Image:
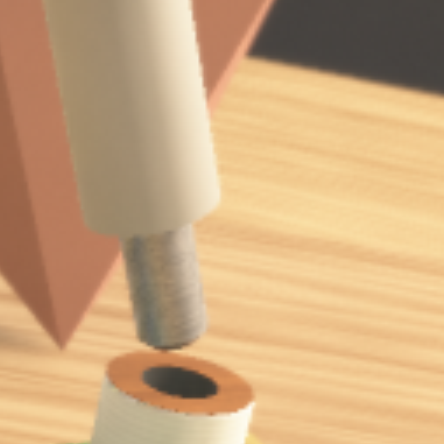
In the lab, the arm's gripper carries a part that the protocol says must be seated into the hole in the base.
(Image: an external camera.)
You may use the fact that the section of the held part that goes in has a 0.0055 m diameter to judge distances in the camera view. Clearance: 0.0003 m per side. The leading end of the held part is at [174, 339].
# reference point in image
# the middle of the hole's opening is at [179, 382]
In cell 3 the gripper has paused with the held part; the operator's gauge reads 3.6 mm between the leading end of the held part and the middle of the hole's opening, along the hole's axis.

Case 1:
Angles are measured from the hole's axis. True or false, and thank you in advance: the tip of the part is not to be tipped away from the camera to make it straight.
True
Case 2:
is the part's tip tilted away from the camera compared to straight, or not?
yes
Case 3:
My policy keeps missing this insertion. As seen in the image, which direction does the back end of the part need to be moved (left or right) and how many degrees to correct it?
Right, 20 degrees
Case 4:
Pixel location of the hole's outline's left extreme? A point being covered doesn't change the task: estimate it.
[140, 374]
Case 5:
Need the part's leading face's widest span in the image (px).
50
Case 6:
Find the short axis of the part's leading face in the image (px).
21
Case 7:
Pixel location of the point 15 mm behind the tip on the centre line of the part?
[143, 157]
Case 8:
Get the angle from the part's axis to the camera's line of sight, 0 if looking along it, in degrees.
65
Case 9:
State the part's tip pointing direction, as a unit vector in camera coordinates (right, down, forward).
[0.22, 0.85, 0.48]
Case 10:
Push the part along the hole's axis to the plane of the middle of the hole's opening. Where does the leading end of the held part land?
[164, 382]
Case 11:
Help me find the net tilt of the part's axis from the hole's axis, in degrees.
20
